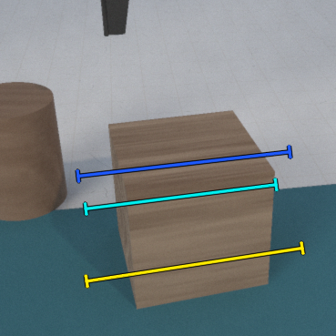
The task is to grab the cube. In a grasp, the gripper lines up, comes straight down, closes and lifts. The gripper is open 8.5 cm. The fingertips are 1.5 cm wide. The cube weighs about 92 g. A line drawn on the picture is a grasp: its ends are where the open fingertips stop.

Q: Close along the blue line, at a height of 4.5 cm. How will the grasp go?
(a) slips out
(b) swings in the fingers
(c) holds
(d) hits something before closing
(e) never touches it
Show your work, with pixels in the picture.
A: Open fingertips: (78, 176) and (289, 151)
Way in: clear.
The fingers overlap it by 0.8 cm from their tips.
Width at the pads: 5.3 cm
Once gripped, the pads press on it head-on.
Weight: about 92 g
Center of mass: (187, 203), 0.1 cm horizontally from the middle of where it's gripped
The pads can hold that.
Answer: c
